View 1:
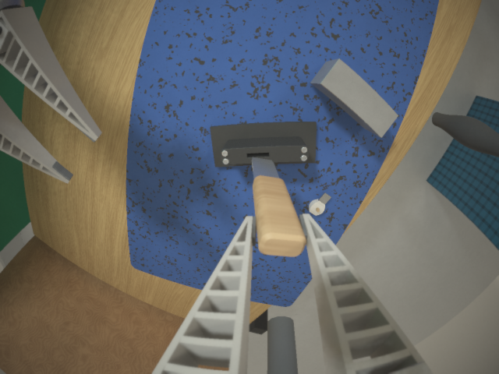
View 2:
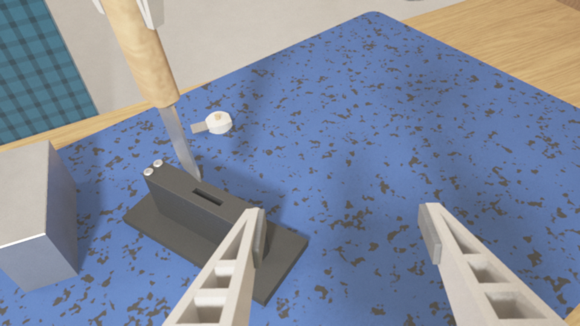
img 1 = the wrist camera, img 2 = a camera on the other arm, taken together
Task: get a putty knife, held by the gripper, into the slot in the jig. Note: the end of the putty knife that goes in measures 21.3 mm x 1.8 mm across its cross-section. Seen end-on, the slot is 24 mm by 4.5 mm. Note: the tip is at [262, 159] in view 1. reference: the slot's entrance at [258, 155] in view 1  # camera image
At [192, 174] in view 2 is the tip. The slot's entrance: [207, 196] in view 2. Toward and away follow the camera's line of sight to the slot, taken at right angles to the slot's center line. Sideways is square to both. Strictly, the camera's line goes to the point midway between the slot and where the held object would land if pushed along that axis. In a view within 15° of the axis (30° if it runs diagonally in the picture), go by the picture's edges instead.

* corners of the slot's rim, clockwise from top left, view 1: [246, 153], [269, 152], [269, 156], [247, 157]
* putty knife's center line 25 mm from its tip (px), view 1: [264, 168]
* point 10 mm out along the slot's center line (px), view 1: [257, 158]
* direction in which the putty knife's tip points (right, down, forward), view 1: [-0.04, -0.47, 0.88]
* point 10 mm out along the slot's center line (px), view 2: [204, 186]
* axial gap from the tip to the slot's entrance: 21.1 mm
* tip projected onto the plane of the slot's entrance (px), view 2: [199, 196]
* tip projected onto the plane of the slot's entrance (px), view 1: [261, 152]

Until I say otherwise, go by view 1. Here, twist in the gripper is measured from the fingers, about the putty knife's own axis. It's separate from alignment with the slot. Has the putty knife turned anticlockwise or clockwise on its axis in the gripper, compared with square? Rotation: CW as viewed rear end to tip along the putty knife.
clockwise

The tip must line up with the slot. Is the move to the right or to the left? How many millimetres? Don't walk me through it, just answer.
left, 4.1 mm

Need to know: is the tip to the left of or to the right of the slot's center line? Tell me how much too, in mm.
right, 4.1 mm

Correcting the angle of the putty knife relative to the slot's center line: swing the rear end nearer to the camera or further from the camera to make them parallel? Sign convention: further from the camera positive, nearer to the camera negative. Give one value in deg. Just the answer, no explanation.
+0.4

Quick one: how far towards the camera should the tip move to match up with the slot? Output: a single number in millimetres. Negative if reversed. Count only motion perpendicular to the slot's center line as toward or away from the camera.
-3.3

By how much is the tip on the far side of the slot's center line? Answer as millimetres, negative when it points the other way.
-3.3

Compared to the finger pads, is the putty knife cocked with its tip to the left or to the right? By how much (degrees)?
left, 4.7°

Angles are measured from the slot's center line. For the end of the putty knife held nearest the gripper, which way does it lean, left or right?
right

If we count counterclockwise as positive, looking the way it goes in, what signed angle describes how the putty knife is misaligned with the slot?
-14.5°

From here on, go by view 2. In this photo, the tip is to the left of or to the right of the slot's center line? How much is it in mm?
left, 5.0 mm
